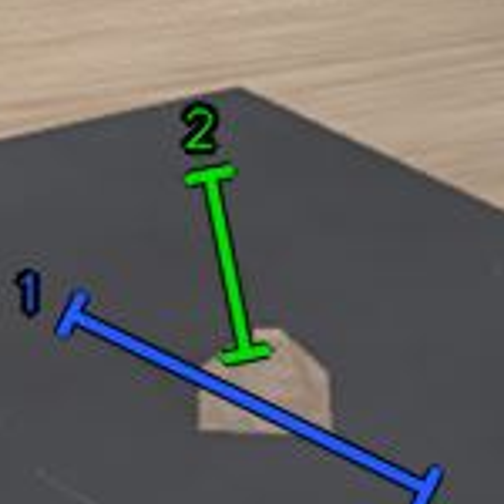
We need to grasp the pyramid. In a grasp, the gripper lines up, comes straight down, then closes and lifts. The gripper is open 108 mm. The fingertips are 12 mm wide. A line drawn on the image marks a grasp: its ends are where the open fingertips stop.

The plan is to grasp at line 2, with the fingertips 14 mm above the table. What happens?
A finger hits the pyramid on the way in.
